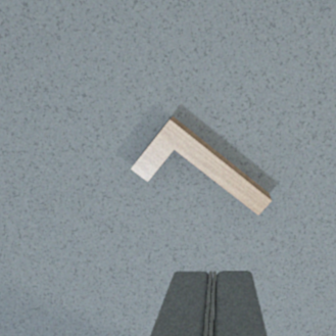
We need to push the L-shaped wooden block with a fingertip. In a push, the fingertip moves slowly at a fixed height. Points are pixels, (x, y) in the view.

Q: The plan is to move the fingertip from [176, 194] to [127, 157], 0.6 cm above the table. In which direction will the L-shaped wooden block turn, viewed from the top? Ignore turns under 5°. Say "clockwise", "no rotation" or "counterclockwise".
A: clockwise
